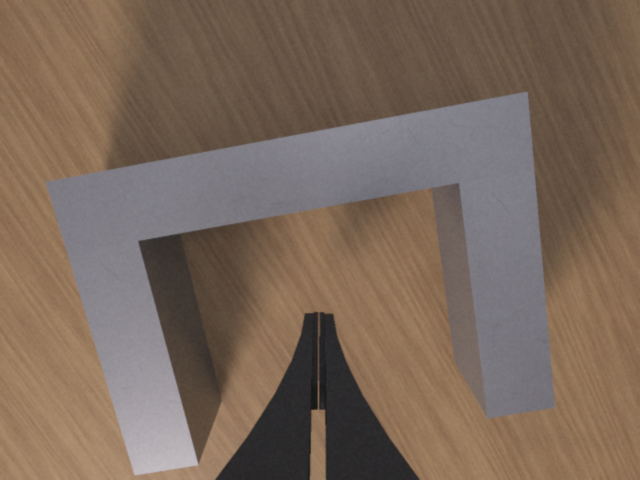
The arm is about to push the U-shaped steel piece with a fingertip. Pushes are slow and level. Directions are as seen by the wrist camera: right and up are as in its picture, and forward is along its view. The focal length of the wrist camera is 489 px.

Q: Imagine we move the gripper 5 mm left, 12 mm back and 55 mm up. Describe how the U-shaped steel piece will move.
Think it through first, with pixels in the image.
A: The push goes from [319, 322] to [300, 134].
In the image, it goes mostly up.
The center of mass is at [307, 246].
The push's line passes through the center of mass.
Pushing up, through the center of mass, slides it with almost no turn.
Answer: It slides along with almost no turn.
